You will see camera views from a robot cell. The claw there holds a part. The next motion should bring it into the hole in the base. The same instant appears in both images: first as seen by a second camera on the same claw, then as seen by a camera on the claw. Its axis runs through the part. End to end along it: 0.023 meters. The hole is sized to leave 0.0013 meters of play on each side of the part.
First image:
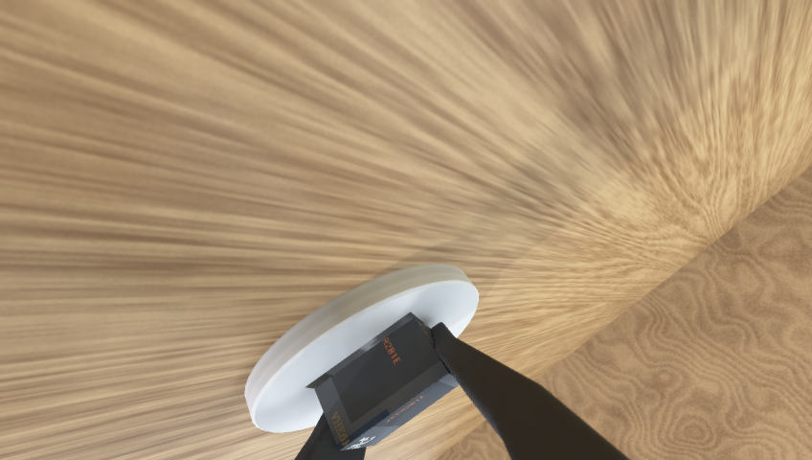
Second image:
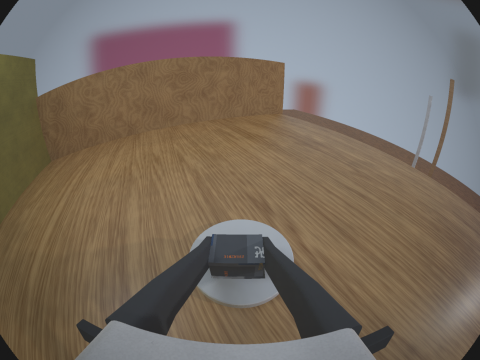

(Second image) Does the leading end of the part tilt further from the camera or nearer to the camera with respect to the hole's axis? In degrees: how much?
0.1 degrees nearer

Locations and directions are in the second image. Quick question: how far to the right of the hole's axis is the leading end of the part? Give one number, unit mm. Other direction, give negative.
-1.3

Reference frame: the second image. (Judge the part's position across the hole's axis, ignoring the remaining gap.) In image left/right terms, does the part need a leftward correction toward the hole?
No

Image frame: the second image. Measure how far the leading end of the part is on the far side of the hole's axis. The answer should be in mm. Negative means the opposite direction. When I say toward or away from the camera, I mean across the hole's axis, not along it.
0.1
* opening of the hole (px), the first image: (374, 356)
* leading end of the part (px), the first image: (379, 358)
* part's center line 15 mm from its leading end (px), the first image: (397, 392)
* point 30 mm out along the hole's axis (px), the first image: (411, 426)
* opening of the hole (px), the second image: (238, 263)
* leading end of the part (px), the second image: (237, 262)
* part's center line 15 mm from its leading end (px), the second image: (236, 253)
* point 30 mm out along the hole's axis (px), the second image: (238, 244)
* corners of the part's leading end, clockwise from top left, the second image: (214, 248), (260, 249), (262, 276), (211, 275)
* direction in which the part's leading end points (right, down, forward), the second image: [0.00, 0.86, 0.51]
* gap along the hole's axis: 2.0 mm
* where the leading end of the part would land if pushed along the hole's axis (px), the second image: (237, 263)
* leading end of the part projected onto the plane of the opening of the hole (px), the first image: (377, 354)

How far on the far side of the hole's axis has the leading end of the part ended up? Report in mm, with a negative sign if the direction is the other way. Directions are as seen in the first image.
-0.2
